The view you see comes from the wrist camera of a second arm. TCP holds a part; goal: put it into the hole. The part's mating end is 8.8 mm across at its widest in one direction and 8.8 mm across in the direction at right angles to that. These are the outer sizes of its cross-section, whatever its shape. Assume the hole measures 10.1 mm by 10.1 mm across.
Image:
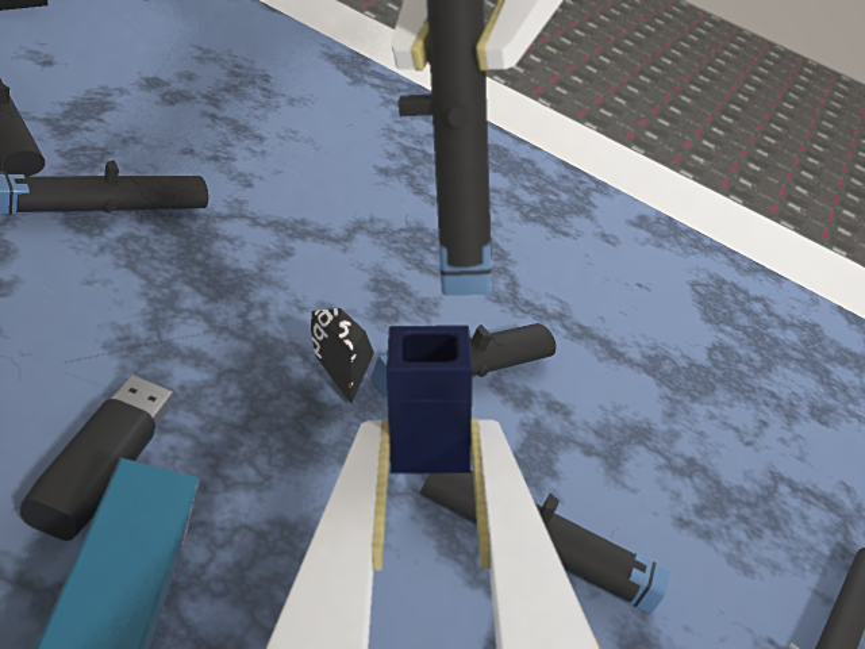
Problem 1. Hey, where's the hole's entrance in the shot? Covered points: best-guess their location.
[429, 345]

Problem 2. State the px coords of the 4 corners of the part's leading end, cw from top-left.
[444, 278], [490, 277], [490, 294], [442, 295]

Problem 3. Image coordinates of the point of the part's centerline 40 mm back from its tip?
[457, 56]

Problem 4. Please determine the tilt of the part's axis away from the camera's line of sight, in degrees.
69°

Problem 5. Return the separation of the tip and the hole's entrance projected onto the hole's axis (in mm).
12.2 mm

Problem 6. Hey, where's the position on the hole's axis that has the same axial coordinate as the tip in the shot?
[428, 287]

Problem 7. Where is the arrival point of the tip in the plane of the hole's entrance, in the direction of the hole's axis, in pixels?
[466, 344]

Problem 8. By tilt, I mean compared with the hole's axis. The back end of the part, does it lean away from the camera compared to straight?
Yes

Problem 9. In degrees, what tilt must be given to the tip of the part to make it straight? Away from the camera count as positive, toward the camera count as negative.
+7°

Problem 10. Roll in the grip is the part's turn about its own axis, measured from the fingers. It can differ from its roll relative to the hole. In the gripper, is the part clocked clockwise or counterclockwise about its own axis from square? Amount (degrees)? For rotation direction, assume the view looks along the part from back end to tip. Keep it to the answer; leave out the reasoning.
Counterclockwise, 16°

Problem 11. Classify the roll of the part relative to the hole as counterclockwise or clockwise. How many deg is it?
Clockwise, 3°

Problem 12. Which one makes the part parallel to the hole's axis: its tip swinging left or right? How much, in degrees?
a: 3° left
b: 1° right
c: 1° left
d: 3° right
a

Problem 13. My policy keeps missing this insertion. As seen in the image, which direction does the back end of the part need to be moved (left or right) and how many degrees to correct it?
Right, 3 degrees
